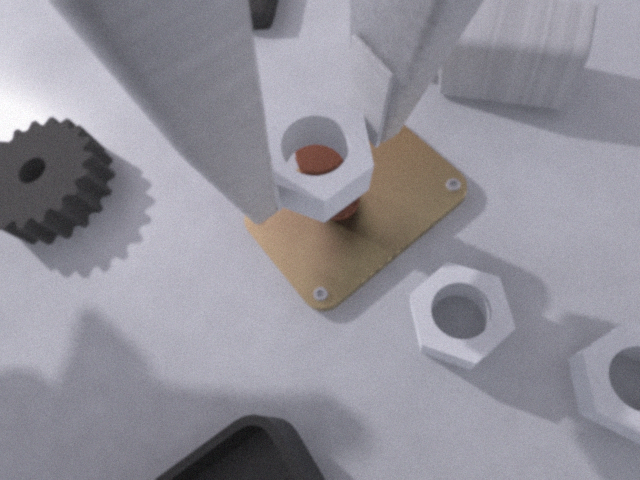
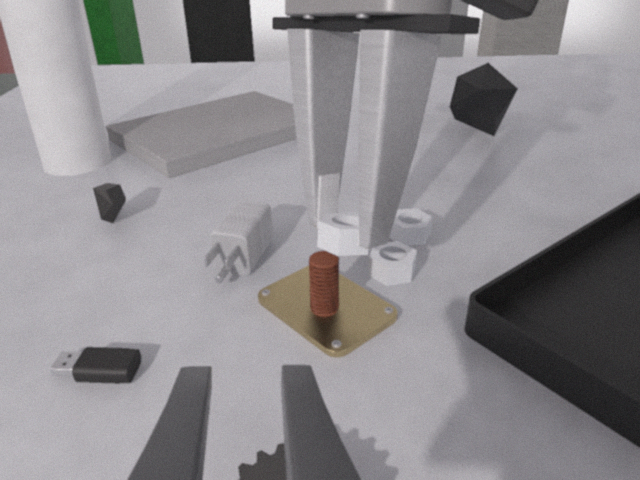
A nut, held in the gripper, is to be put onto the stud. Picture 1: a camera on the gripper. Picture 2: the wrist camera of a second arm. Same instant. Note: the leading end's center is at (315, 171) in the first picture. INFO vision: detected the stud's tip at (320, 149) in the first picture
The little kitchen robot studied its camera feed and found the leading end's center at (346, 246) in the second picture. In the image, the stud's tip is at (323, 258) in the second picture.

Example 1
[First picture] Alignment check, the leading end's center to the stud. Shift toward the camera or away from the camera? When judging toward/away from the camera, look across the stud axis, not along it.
away

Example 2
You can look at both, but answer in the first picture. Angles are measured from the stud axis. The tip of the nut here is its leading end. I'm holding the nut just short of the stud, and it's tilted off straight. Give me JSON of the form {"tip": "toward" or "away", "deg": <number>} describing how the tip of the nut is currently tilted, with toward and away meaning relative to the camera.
{"tip": "away", "deg": 7}

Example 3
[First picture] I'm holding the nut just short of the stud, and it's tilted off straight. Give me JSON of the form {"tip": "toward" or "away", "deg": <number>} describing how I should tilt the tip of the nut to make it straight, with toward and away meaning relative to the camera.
{"tip": "toward", "deg": 7}

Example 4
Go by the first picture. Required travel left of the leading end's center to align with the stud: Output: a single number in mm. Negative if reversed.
-3.3

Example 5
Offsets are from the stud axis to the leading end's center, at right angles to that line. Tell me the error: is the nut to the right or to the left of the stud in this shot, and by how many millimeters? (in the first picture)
To the left, 3.3 millimeters
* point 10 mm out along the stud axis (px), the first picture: (313, 128)
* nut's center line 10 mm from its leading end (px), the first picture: (315, 152)
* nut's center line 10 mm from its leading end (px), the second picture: (347, 227)
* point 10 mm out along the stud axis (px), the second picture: (323, 241)
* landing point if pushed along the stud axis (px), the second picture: (346, 256)
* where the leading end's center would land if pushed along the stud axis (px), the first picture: (320, 183)
